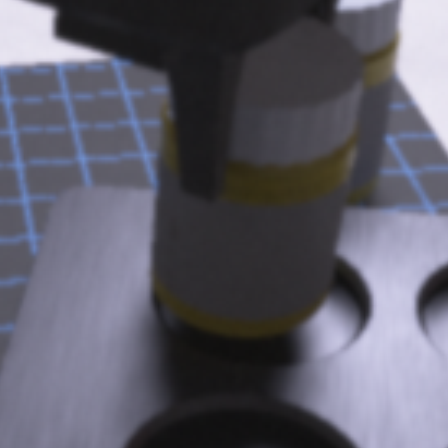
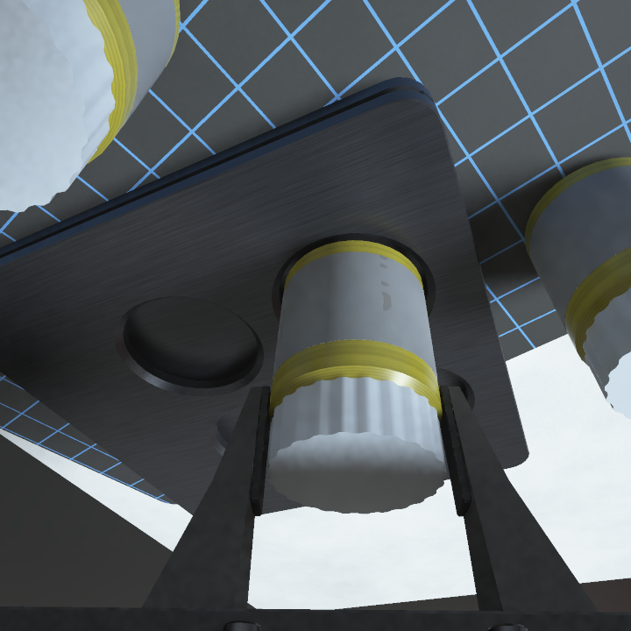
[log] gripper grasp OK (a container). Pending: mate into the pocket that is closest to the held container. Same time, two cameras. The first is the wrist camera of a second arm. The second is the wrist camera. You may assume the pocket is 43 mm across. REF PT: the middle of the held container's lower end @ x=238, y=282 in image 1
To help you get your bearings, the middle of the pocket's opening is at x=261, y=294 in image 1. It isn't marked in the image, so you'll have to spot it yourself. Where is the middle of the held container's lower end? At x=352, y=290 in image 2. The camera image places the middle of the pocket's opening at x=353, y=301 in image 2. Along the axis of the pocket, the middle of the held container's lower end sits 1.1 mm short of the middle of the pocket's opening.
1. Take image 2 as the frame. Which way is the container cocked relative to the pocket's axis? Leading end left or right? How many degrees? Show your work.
Leading end at x=352, y=290
50 mm back along its center line: x=354, y=454
If it were straight, that would be at x=362, y=448
The difference has a component of 8.1 px left
At about 4.82 px/mm, that's 8.1 / 4.82 = 1.7 mm
Its rear end leans asin(1.7 / 50) = 2° that way, so its leading end points right
=> Right, 2°
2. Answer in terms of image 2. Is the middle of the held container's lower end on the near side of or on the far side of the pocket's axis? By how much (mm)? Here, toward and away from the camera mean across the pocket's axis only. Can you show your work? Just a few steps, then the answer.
Image 2: leading end at x=352, y=290, pocket at x=353, y=301
Image 1: leading end at x=238, y=282, pocket at x=261, y=294
Let g be the gap along the axis, d the offset away from image 2's camera, and s the offset to the right in image 2
s ≈ 0.1 mm
In image 2 it looks -3.1 mm out along the axis: 0.67 g + 0.74 d = -3.1
In image 1 it looks 1.9 mm out along the axis: 0.79 g - 0.18 d + 0.58 s = 1.9
Solving: g = 1.1 mm, d = -5.2 mm
=> Near side, 5.2 mm
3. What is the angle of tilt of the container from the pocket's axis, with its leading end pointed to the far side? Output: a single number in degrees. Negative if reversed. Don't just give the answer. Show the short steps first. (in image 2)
If it were straight, the container would be seen about 41° from end-on
It's seen about 43° from end-on
Its rear end leans 43 - 41 = 2° to the far side, so its leading end points to the near side
=> -2
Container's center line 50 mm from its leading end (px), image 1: x=264, y=80
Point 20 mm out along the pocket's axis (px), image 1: x=268, y=215
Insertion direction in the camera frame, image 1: [-0.02, 0.80, 0.60]
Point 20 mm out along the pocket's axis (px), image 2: x=356, y=353
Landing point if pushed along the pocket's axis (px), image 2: x=352, y=287
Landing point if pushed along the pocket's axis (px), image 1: x=238, y=287
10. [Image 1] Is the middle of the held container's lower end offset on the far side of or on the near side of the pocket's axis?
Far side
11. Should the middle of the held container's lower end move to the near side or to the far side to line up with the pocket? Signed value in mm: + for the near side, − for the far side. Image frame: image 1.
+1.7
